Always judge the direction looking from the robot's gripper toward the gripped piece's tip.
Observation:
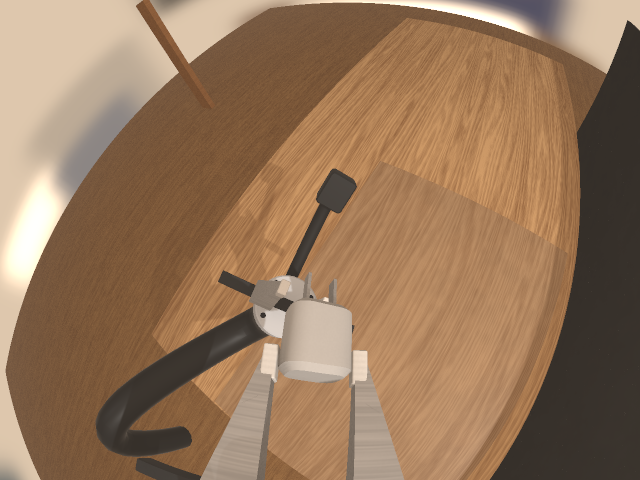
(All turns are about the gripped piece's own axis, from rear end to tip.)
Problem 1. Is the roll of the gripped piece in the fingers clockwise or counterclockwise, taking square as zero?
clockwise
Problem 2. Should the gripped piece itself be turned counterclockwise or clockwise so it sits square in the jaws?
counterclockwise
